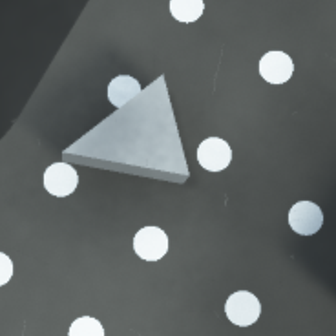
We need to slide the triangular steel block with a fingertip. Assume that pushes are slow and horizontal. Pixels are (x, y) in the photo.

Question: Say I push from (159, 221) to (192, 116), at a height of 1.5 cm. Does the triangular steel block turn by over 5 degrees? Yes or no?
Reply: Yes
